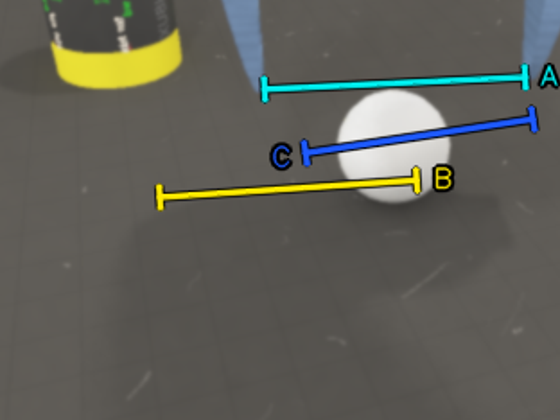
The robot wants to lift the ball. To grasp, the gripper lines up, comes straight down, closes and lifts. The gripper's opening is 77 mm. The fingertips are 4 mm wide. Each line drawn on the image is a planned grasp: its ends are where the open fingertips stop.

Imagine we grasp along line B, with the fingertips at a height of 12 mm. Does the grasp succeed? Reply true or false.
false
